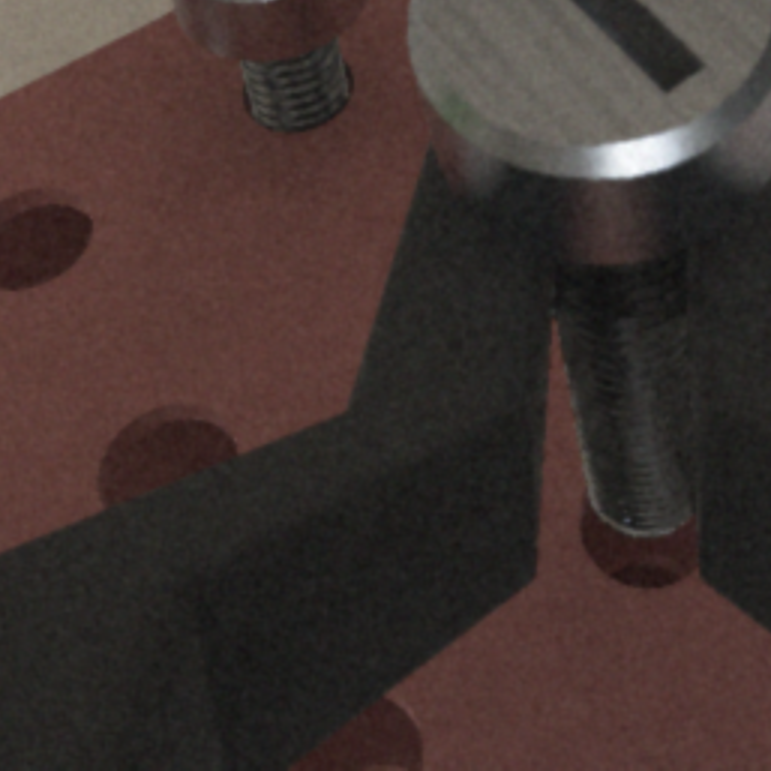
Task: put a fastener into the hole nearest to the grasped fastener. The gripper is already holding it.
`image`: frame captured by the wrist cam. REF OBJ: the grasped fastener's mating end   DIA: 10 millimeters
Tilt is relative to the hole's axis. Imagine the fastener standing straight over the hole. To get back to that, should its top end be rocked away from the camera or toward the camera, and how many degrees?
Away from the camera, 5 degrees.
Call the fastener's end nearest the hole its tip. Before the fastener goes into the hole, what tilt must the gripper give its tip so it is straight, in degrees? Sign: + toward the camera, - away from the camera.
+5°
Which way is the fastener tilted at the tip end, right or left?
Right
